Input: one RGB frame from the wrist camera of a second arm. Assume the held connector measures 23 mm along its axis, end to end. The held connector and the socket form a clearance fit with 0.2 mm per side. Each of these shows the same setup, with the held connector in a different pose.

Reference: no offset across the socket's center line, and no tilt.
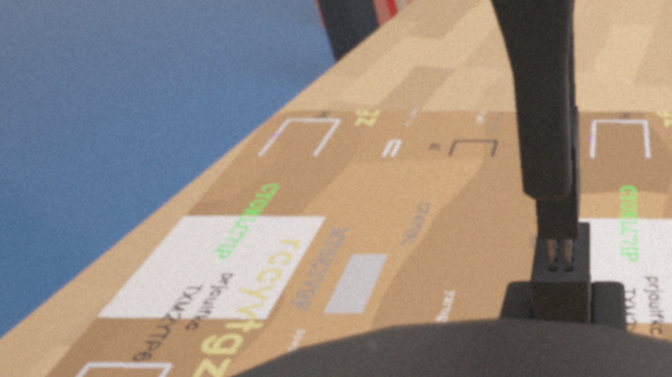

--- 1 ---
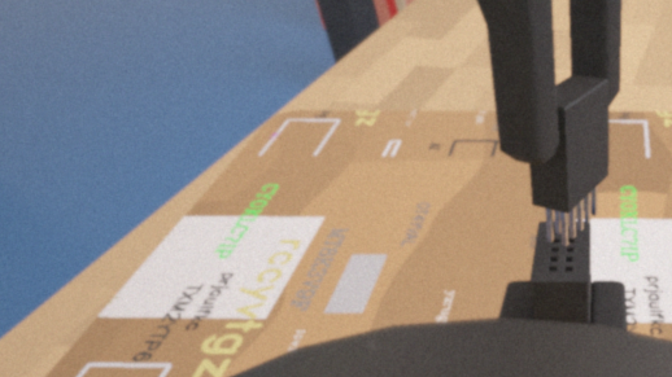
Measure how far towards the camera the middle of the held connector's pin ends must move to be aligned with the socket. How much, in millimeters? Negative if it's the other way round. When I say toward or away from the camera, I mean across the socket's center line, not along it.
-1

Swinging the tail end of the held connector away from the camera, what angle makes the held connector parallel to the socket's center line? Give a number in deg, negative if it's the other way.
-4
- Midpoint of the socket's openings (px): (562, 249)

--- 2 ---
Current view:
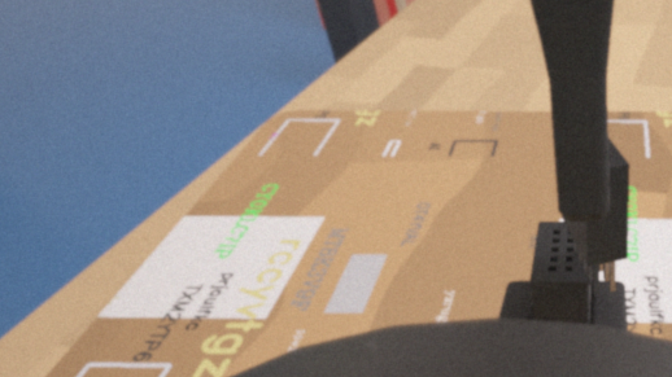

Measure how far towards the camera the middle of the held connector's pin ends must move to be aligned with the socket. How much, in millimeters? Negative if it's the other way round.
-6

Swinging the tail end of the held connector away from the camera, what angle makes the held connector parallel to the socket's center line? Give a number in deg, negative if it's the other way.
0
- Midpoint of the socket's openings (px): (562, 249)

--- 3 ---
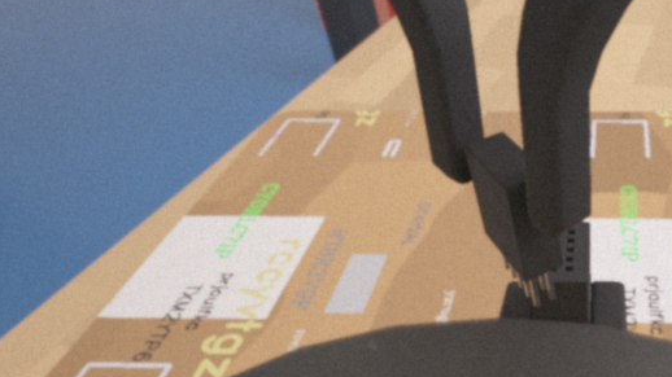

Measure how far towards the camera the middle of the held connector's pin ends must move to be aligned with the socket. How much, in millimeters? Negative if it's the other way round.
-8

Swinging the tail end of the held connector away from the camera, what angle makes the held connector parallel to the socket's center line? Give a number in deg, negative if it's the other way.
3
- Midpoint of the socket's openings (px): (562, 249)

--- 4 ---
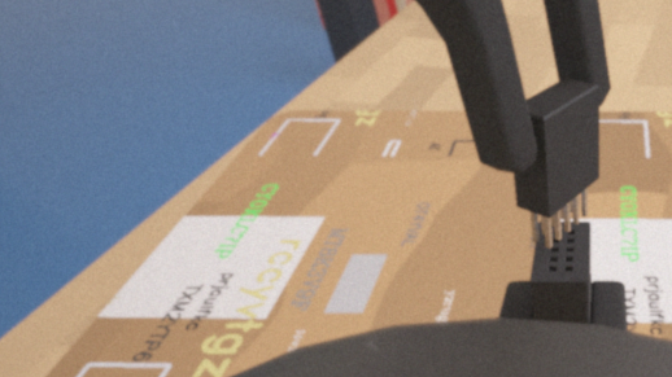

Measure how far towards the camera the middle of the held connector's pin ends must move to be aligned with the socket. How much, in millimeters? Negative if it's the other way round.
0

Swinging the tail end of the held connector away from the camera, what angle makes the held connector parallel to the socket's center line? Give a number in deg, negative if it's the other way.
0
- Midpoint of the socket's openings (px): (562, 249)

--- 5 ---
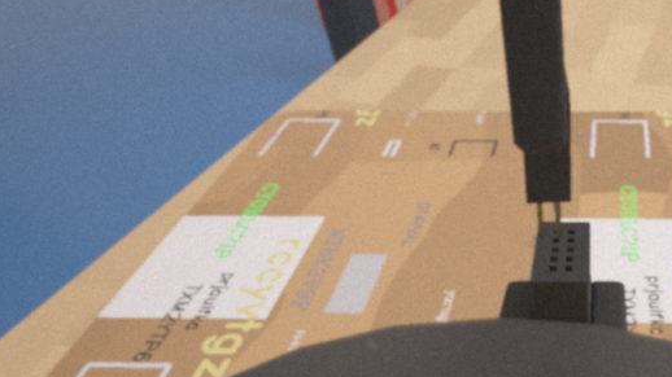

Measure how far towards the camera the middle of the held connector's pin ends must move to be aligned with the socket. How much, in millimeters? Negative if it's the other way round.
-5

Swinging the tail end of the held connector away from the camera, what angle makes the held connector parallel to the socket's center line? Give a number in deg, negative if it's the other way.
0
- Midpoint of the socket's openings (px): (562, 249)

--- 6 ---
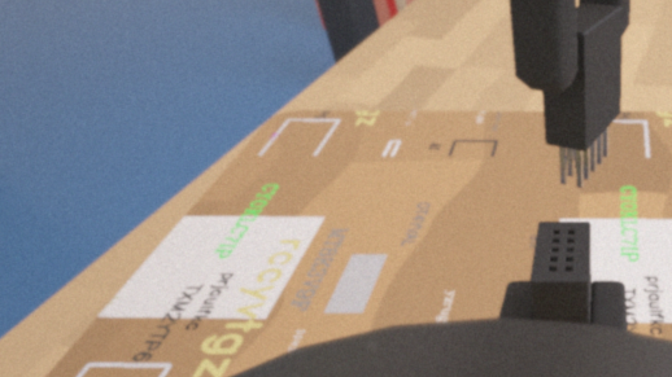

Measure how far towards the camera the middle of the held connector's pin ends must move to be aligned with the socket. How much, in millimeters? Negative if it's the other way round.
0

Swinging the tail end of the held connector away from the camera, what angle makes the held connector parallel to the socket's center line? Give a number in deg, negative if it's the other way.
-1
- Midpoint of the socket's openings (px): (562, 249)

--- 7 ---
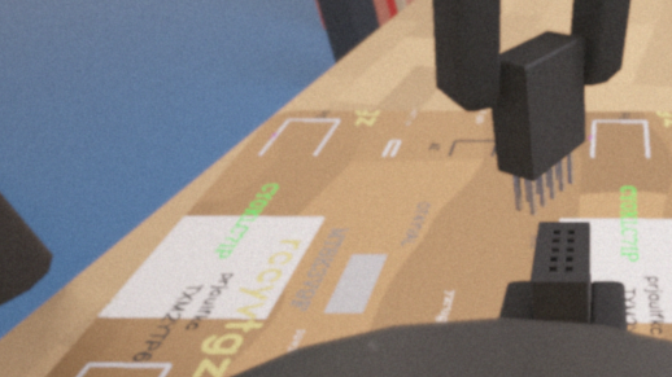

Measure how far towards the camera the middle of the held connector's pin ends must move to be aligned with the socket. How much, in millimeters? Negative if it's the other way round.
-3

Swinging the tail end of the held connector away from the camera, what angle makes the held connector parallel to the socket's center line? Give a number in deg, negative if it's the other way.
0
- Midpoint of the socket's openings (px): (562, 249)
